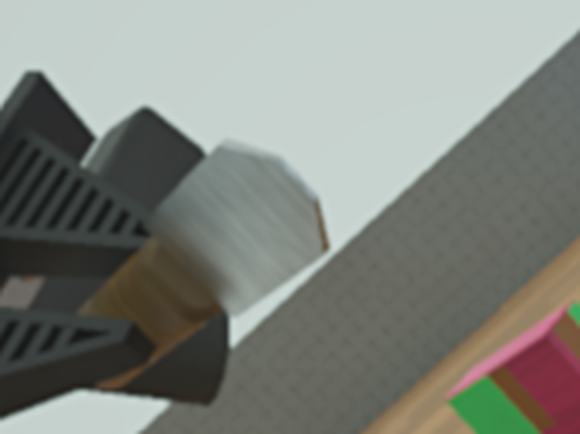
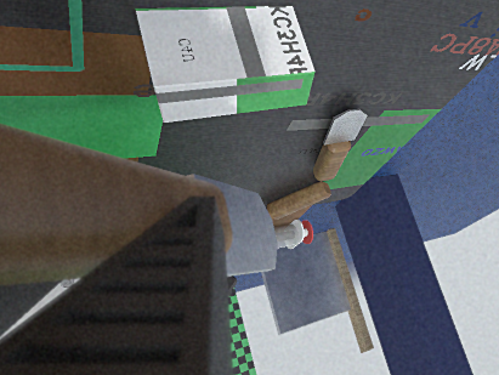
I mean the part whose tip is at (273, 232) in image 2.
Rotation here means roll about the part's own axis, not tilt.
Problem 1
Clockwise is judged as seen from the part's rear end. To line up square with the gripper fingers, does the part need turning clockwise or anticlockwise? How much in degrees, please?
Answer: clockwise, 16°
